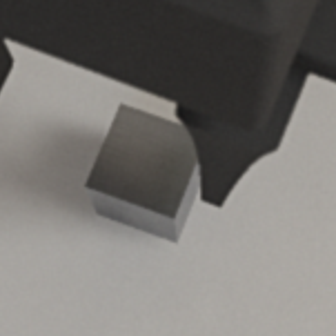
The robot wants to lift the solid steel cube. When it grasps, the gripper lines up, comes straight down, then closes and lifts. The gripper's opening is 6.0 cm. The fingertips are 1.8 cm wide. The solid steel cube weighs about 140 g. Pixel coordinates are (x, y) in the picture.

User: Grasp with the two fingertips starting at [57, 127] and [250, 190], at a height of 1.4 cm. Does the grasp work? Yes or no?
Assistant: Yes
